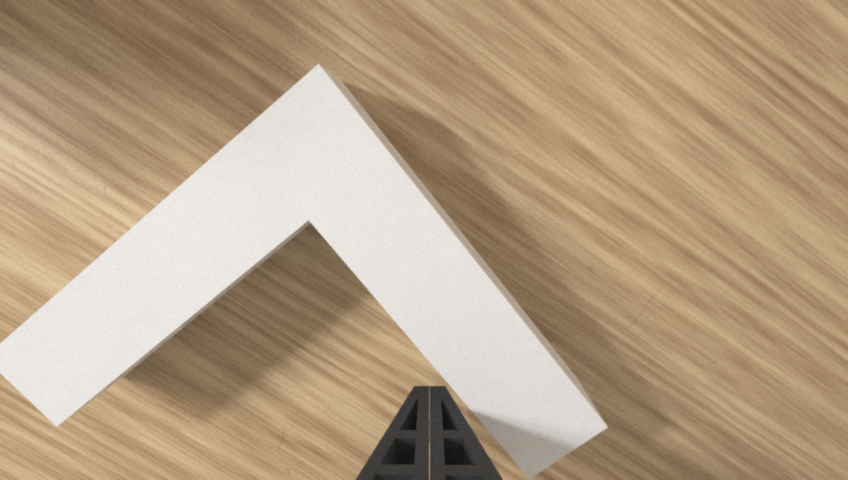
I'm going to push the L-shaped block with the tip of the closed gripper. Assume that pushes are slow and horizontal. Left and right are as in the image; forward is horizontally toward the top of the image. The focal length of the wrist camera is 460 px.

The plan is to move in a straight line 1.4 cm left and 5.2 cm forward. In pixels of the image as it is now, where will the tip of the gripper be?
(378, 238)

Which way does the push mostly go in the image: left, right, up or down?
up

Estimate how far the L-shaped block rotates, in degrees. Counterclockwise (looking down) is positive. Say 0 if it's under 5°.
21

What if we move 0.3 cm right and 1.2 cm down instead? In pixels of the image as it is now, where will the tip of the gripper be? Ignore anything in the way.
(439, 387)
